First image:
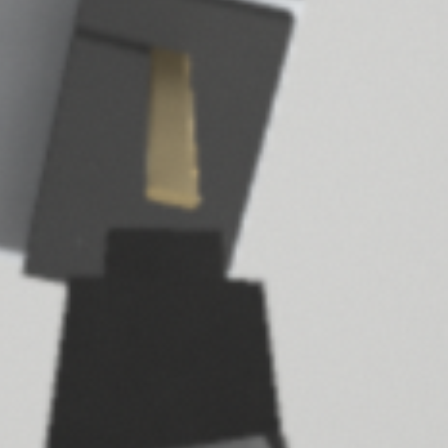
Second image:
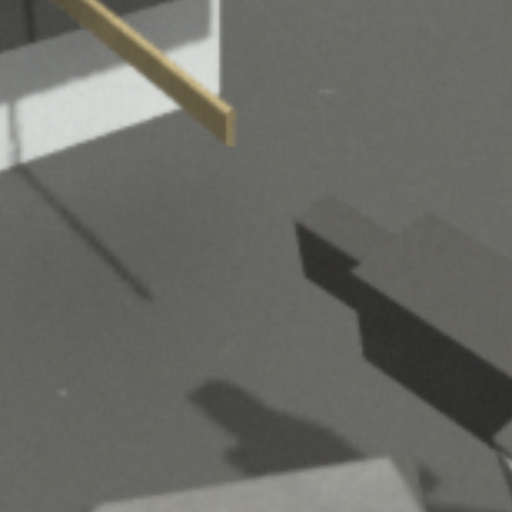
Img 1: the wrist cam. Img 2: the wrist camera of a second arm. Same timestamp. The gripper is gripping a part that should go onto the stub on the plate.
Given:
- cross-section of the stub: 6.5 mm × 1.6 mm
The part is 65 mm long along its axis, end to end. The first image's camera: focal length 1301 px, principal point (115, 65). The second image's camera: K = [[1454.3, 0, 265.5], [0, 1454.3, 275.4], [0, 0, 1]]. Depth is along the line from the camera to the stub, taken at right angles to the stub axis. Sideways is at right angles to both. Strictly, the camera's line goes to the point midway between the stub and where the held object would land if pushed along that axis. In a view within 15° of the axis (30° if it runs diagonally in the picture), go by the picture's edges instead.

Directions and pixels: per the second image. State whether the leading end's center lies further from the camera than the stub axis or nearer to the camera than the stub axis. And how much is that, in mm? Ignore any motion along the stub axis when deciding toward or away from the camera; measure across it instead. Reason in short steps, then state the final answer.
The second image: leading end at (315, 235), stub at (230, 128)
The first image: leading end at (165, 257), stub at (172, 197)
Let g be the gap along the axis, d the offset away from the second image's camera, and s the offset downward in the second image
s ≈ 4.1 mm
In the second image it looks 18.5 mm out along the axis: 0.72 g + 0.69 d - 0.01 s = 18.5
In the first image it looks -0.8 mm across the axis (right is positive): -0.9 d - 0.45 s = -0.8
Solving: g = 26.9 mm, d = -1.2 mm
So: nearer, 1.2 mm

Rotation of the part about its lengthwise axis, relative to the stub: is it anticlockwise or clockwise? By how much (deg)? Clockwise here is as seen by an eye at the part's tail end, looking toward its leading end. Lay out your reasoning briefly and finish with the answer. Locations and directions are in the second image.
Across its leading end, its midline runs from (297, 248) to (333, 221)
Matched to the stub, that would run from (297, 244) to (333, 225)
So it's rolled about 12° anticlockwise
So: anticlockwise, 12 deg

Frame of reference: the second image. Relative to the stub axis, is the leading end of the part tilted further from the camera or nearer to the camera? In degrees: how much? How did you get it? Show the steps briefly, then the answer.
If it were straight, the part would be seen about 51° from end-on
It's seen about 55° from end-on
Its tail end leans 55 - 51 = 4° further from the camera, so its leading end points nearer to the camera
So: nearer, 4 deg

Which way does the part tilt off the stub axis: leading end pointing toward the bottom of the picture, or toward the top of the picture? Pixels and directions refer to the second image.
down

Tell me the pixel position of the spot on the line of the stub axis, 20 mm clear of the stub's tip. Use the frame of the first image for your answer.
(173, 266)

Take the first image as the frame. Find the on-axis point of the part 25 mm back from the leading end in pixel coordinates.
(164, 414)

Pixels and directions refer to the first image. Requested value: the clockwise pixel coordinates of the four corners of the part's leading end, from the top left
(107, 226), (224, 228), (223, 287), (107, 285)

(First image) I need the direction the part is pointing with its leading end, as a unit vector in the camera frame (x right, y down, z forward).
[0.04, -0.39, 0.92]

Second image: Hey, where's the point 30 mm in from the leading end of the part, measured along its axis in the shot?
(478, 340)

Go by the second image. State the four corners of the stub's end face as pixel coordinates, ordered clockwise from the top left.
(226, 112), (235, 108), (234, 144), (226, 147)

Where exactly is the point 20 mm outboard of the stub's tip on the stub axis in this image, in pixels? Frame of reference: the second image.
(309, 192)

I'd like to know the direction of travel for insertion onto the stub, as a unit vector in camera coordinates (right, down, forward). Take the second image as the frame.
[-0.58, -0.52, 0.63]

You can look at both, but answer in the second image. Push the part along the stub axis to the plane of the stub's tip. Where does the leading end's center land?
(209, 145)

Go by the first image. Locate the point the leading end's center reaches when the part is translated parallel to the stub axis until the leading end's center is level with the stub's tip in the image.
(165, 165)

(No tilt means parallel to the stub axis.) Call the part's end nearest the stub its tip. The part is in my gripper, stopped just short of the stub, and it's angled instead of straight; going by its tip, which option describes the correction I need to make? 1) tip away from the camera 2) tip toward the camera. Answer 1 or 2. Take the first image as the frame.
1

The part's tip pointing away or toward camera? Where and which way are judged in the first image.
toward
